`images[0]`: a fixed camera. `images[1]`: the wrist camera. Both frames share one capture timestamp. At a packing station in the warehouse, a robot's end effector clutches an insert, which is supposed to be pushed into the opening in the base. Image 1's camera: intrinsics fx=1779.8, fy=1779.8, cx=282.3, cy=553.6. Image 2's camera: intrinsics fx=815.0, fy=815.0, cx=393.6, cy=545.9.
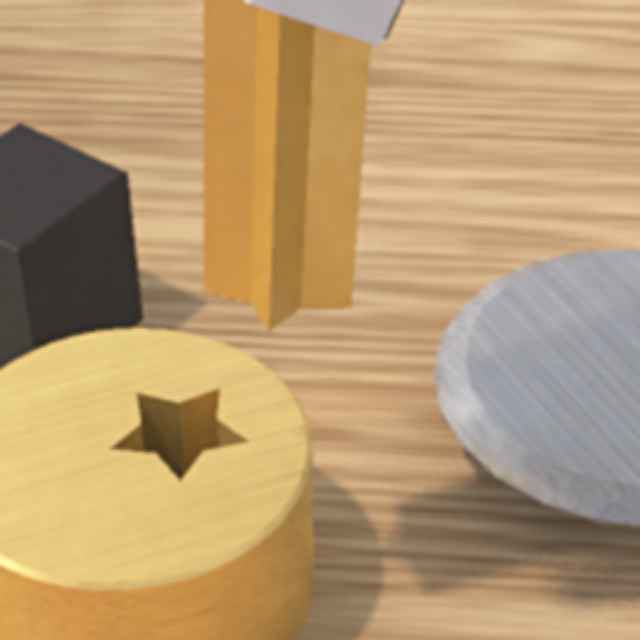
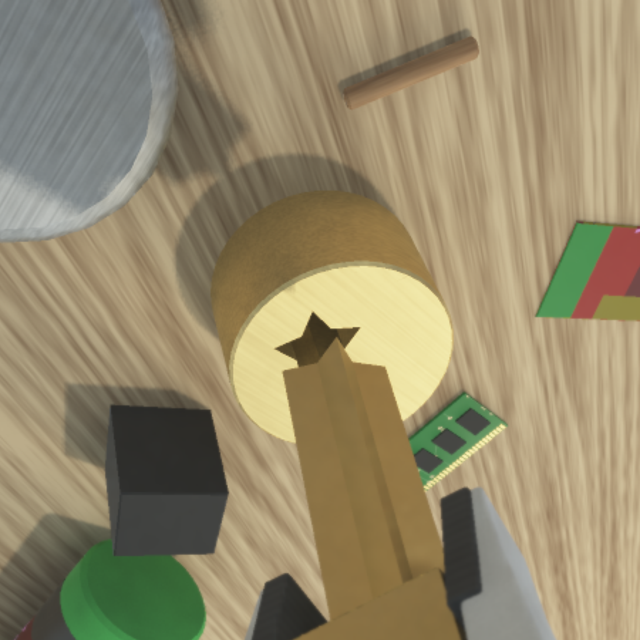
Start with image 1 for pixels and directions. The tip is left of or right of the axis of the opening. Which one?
right
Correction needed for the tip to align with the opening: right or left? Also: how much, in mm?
left, 20.8 mm
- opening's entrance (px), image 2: (319, 349)
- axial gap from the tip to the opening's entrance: 37.6 mm
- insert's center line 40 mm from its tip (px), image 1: (288, 92)
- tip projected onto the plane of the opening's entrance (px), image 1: (285, 440)
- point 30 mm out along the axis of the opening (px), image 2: (342, 414)
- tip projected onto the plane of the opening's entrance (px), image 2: (302, 293)
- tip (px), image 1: (280, 290)
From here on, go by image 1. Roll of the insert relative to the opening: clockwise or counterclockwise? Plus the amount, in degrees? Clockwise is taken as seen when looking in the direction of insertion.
clockwise, 11°
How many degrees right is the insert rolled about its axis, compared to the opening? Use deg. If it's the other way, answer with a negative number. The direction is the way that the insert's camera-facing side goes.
-11
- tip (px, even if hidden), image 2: (332, 379)
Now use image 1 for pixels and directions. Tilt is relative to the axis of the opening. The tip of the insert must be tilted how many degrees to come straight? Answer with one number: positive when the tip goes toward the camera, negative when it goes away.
-3°
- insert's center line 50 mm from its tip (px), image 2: (368, 521)
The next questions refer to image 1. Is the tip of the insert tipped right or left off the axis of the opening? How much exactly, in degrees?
left, 3°
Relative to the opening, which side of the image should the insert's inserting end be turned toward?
Right
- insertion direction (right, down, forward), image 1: [0.02, 0.68, 0.74]
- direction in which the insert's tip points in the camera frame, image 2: [-0.21, -0.77, 0.61]
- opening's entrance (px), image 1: (179, 429)
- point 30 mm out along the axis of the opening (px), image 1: (168, 312)
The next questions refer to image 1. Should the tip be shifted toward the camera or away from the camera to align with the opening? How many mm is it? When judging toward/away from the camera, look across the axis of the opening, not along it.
away, 4.9 mm
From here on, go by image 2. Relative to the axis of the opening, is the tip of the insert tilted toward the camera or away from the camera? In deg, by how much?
away, 3°
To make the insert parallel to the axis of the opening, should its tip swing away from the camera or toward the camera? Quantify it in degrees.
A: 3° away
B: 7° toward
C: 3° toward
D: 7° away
C
